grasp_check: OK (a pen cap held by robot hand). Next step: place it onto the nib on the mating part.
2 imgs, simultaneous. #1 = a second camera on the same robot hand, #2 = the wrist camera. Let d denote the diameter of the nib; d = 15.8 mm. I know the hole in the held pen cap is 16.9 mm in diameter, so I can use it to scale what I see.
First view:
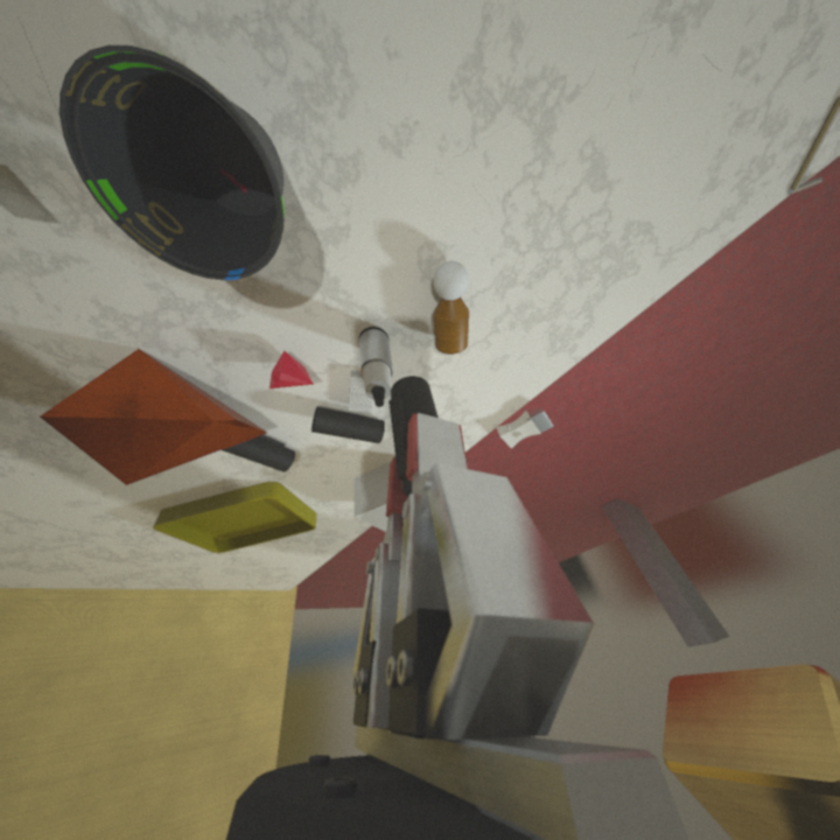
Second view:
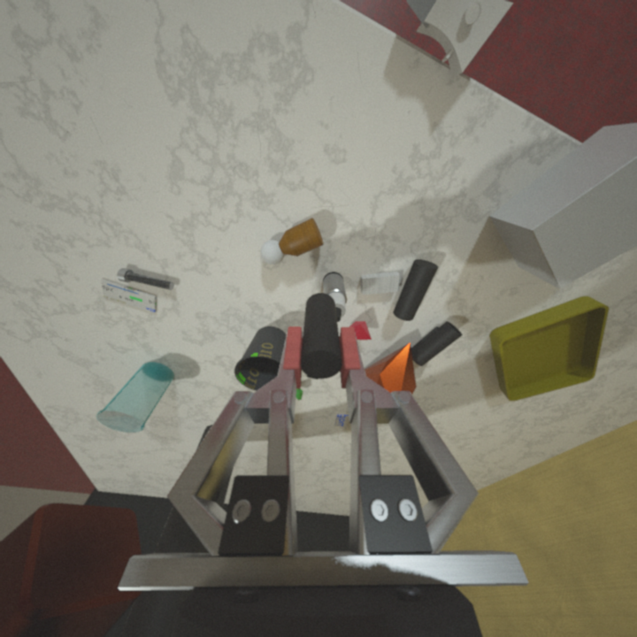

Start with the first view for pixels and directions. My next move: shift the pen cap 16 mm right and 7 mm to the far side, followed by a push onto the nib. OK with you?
No. That move goes the wrong way. Move the pen cap 16 mm left and 7 mm to the far side. Then push it straight on.
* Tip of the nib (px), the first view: (379, 404)
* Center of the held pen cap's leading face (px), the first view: (410, 391)
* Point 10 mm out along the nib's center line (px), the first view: (380, 418)
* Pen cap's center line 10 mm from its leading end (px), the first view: (413, 405)
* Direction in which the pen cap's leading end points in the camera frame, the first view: [-0.16, -0.73, 0.67]
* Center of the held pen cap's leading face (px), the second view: (320, 305)
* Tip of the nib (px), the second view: (337, 319)
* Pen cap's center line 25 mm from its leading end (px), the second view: (320, 328)
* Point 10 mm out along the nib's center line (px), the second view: (338, 328)
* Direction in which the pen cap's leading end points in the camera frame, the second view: [0.00, -0.59, 0.81]
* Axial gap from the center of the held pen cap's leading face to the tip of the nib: 1 mm
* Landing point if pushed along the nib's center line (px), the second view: (320, 304)
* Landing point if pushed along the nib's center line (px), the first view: (410, 390)
